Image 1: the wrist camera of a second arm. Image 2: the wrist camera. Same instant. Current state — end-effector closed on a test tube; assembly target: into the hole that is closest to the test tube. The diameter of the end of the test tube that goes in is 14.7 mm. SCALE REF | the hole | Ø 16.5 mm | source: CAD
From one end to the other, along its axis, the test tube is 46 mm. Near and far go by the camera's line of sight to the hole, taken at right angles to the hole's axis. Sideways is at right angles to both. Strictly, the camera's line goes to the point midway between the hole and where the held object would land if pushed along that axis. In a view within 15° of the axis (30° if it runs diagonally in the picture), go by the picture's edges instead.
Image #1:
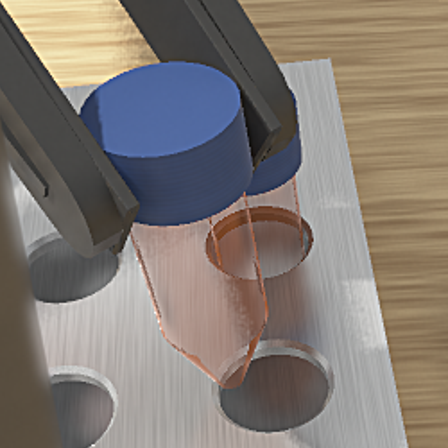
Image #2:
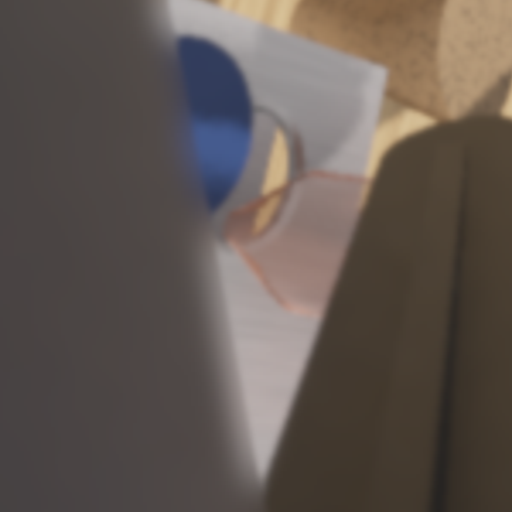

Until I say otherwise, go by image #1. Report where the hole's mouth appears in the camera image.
(273, 384)

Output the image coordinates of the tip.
(230, 379)

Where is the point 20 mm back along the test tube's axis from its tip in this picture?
(204, 279)

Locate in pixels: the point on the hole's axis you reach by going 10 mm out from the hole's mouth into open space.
(264, 337)

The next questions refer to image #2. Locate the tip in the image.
(235, 226)

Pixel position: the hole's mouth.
(250, 174)

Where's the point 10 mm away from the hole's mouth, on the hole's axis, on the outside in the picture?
(305, 181)

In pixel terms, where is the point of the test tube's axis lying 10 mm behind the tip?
(291, 236)

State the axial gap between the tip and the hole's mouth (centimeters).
0.09

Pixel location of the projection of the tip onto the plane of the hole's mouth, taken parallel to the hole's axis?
(230, 225)

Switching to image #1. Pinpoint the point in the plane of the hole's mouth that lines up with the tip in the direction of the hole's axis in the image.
(231, 383)

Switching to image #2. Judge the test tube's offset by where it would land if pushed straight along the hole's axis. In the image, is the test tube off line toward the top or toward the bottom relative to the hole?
Toward the bottom

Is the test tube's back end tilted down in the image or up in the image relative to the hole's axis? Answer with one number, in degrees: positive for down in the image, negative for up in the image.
1

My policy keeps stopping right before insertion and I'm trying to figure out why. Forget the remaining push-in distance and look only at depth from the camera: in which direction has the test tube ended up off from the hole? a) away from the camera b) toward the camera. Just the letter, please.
b

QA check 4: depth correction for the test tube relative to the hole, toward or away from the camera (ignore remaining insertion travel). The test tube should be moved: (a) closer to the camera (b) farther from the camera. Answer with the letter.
b
